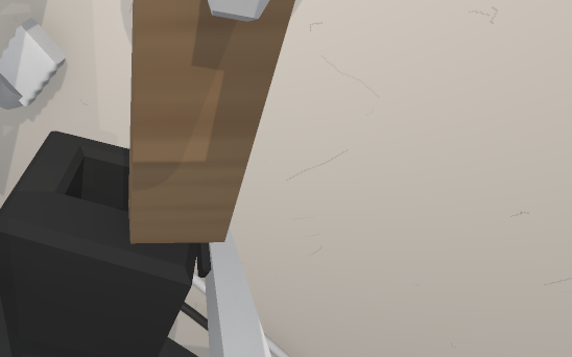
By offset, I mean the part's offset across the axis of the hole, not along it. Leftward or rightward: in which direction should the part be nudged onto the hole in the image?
Leftward
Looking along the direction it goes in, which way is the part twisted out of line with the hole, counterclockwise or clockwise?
It's twisted 15° counterclockwise out of line.
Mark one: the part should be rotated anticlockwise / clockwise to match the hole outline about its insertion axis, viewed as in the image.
clockwise
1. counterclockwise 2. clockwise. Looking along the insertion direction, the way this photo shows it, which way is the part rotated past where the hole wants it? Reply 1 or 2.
1
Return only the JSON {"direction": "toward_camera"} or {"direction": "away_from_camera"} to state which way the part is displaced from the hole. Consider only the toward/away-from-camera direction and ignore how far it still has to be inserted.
{"direction": "toward_camera"}
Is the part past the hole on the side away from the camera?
No
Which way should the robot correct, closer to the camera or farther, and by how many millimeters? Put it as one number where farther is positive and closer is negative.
+10 mm
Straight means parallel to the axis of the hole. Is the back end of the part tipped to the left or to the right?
left
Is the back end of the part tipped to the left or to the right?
left
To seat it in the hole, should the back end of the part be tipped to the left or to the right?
right
